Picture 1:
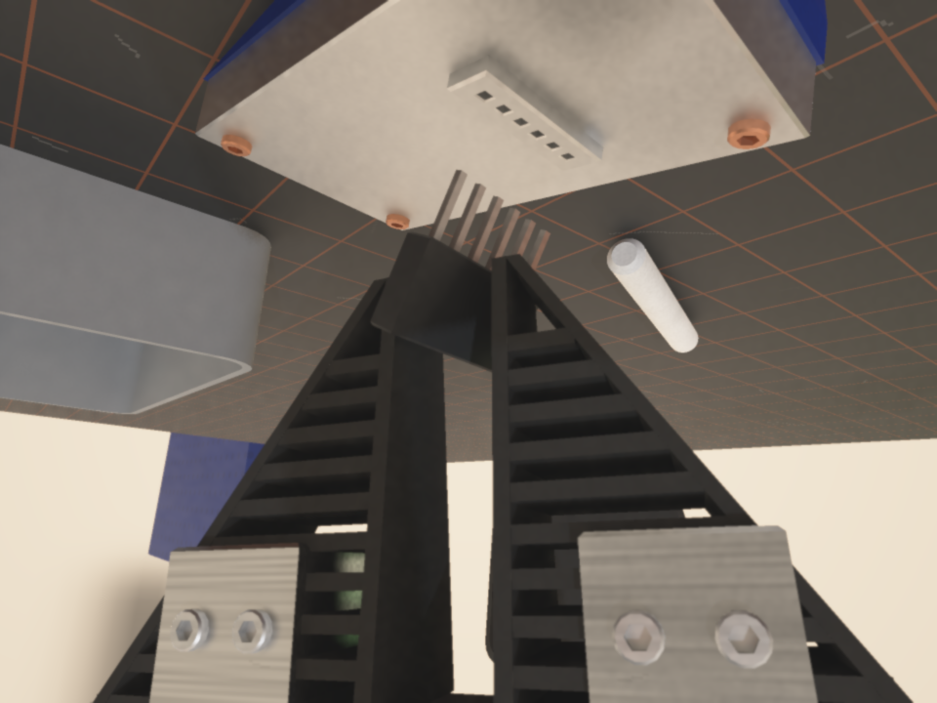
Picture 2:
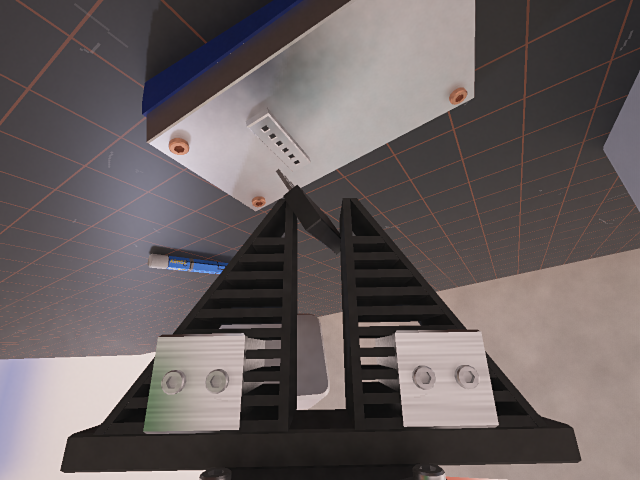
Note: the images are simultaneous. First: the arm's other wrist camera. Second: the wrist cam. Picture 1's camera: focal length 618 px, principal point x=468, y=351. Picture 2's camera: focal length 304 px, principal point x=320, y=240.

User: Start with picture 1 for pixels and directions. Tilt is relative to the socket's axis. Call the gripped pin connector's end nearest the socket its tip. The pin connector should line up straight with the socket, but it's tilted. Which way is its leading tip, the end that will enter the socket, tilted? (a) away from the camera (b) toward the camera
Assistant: b
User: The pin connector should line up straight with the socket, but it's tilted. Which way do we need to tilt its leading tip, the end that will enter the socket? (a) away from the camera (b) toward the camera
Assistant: a
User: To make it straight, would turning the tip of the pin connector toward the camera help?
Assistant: No
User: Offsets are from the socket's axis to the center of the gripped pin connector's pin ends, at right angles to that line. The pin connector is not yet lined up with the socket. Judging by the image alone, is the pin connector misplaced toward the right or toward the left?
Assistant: Toward the left
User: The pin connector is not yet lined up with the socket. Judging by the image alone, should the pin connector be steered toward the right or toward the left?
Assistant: Toward the right
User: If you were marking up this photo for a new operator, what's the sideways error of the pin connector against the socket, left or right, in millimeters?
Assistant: Left, 1.3 mm
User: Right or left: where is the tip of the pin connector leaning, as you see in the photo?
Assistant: right
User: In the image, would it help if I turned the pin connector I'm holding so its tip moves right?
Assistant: No
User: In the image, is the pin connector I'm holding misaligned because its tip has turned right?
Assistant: Yes
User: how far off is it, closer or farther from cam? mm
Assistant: closer, 2.8 mm
